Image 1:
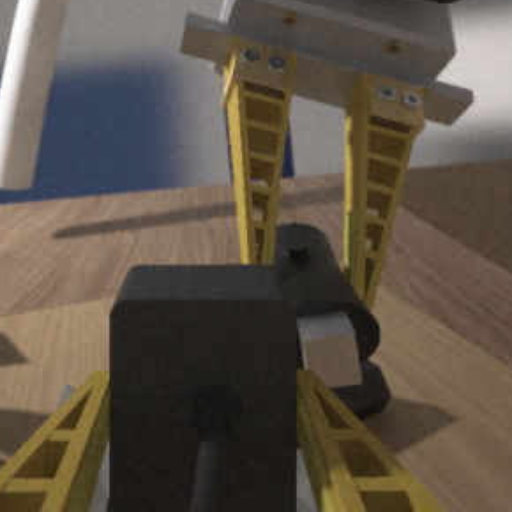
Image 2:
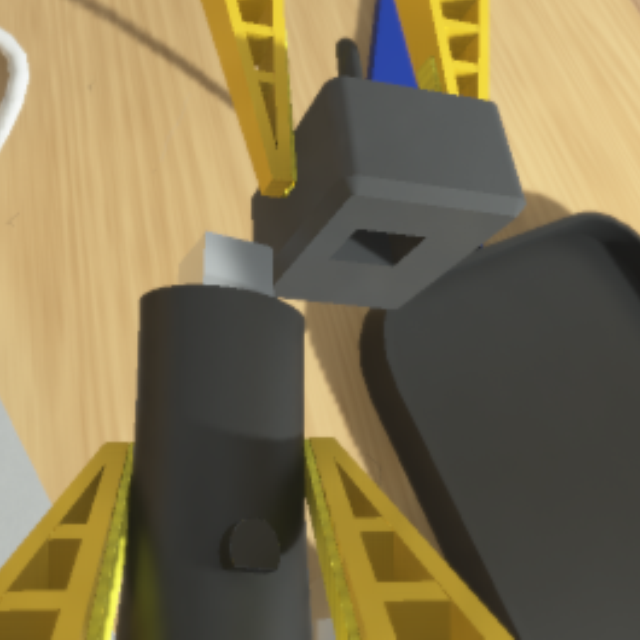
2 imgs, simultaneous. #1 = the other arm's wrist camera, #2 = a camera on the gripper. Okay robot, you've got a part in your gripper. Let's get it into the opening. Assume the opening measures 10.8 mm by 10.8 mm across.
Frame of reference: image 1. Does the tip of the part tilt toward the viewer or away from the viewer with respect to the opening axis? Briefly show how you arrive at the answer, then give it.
Tip at (332, 362)
50 mm back along its center line: (296, 261)
If it were straight, that would be at (288, 272)
The difference has a component of 8.1 px toward the viewer
At about 3.52 px/mm, that's 8.1 / 3.52 = 2.3 mm
Its back end leans asin(2.3 / 50) = 3° that way, so its tip points away from the viewer
Answer: away
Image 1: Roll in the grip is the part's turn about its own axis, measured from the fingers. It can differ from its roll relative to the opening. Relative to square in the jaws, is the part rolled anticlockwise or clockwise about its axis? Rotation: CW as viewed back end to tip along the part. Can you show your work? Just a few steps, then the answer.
Across its tip, its midline runs from (307, 365) to (358, 359)
Square in the fingers, that would run from (307, 355) to (357, 369)
So it's rolled about 24° clockwise
Answer: clockwise
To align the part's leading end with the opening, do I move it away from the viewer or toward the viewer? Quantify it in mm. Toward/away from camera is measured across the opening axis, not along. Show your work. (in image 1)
Image 1: tip at (332, 362), opening at (214, 349)
Image 2: tip at (224, 253), opening at (376, 248)
Let g be the gap along the axis, d the offset away from image 1's camera, and s the offset to the right in image 1
s ≈ 20.6 mm
In image 1 it looks -3.1 mm out along the axis: 0.44 g - 0.88 d + 0.2 s = -3.1
In image 2 it looks -1.3 mm out along the axis: 0.92 g + 0.29 d - 0.27 s = -1.3
Solving: g = 1.8 mm, d = 9.1 mm
Answer: toward, 9.1 mm
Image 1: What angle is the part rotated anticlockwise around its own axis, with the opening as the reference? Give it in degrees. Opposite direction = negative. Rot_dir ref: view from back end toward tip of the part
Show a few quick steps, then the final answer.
Across its tip, its midline runs from (307, 365) to (358, 359)
Matched to the opening, that would run from (306, 361) to (358, 362)
So it's rolled about 8° clockwise
Answer: -8
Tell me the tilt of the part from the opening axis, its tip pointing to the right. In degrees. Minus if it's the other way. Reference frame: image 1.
-3
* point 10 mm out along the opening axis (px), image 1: (213, 325)
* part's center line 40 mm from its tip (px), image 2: (217, 602)
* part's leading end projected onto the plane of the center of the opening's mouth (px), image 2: (224, 241)
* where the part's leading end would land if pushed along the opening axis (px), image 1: (335, 367)
